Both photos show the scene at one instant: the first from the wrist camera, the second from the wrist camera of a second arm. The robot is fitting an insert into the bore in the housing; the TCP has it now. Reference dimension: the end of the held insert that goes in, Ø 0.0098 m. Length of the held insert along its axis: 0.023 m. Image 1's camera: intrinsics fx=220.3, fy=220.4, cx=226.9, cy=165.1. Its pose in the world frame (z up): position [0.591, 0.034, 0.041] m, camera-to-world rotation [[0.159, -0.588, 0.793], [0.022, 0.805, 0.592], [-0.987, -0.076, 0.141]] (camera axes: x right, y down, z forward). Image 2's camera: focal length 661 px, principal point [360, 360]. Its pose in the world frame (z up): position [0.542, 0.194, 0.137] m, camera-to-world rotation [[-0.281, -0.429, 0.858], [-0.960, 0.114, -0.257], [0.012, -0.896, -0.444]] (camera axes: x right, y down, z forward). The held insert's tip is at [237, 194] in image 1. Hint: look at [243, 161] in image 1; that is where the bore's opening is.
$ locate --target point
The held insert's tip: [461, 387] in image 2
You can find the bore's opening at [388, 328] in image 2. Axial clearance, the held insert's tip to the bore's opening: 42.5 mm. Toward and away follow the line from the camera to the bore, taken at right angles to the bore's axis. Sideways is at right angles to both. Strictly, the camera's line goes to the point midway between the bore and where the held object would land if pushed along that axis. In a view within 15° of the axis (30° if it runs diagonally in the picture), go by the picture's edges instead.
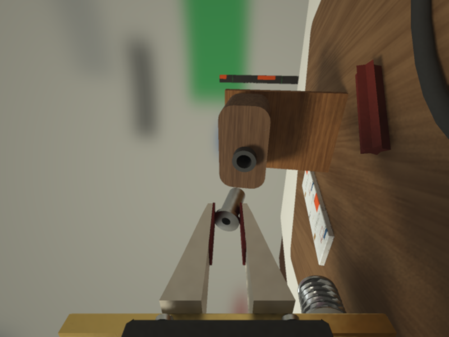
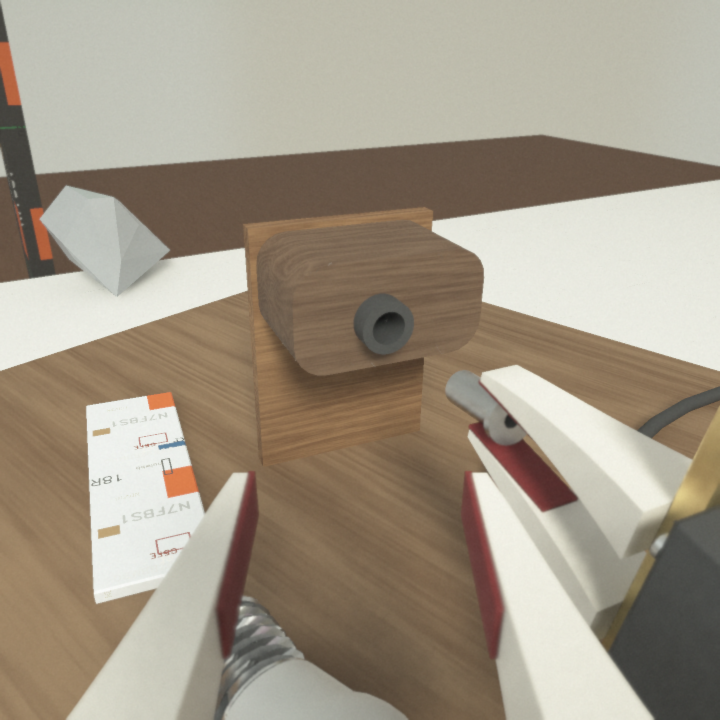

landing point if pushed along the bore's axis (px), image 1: [244, 160]
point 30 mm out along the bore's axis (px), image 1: [239, 184]
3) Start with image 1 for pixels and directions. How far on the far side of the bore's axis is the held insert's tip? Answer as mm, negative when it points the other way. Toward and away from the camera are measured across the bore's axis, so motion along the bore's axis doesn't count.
-1
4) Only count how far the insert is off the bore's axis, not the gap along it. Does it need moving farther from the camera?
Yes.
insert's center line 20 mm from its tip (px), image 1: [227, 217]
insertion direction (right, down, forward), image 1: [0.16, -0.48, 0.86]
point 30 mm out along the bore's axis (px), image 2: [435, 368]
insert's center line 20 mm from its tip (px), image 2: [505, 415]
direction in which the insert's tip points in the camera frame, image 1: [0.28, -0.47, 0.84]
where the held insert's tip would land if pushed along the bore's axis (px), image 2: [391, 328]
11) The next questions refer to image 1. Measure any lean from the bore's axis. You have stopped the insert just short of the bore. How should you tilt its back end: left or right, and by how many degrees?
Right, 7°
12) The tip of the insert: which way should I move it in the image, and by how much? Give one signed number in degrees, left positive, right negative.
7°
